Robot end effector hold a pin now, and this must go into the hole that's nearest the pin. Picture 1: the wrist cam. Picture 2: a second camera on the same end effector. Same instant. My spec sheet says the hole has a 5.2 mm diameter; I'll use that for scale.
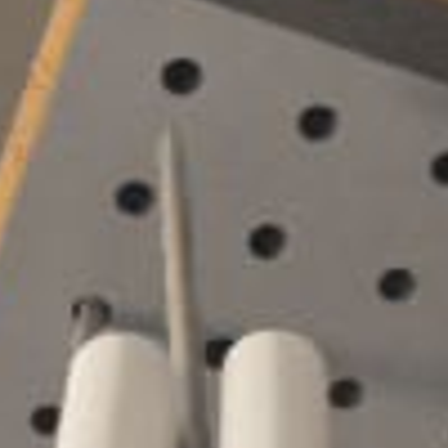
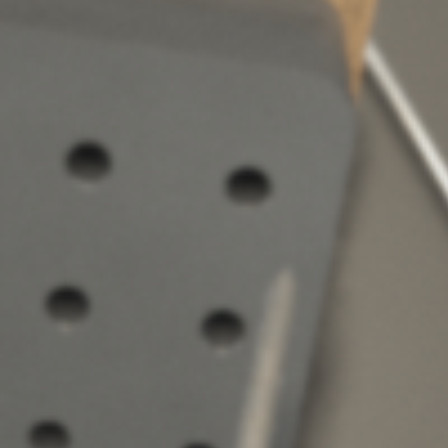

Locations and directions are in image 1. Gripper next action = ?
Tilt the pin's tail end 6° to the left and 7° nearer to the camera, pivoting on its tip. Shift the pin 4.3 mm further from the camera. Then guide it straight in.
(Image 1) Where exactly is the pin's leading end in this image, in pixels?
(171, 124)
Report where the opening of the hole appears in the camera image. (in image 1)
(183, 78)
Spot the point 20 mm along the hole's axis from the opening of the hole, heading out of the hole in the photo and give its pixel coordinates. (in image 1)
(174, 148)
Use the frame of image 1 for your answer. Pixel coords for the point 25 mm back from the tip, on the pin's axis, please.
(180, 258)
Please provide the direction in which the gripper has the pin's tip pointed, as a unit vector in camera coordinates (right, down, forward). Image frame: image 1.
[-0.09, -0.52, 0.85]
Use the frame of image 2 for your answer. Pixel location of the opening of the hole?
(248, 188)
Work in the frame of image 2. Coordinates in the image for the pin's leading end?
(288, 269)
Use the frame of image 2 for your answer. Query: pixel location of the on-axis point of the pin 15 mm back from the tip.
(271, 352)
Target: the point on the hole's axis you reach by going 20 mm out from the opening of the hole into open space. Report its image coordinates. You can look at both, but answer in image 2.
(246, 265)
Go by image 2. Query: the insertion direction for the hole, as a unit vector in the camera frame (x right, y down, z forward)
[-0.02, -0.41, 0.91]
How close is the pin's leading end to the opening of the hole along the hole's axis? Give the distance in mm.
22.9 mm
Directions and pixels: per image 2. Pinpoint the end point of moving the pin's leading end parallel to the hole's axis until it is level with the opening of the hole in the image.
(285, 181)
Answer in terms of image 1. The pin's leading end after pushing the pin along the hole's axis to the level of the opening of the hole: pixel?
(181, 46)
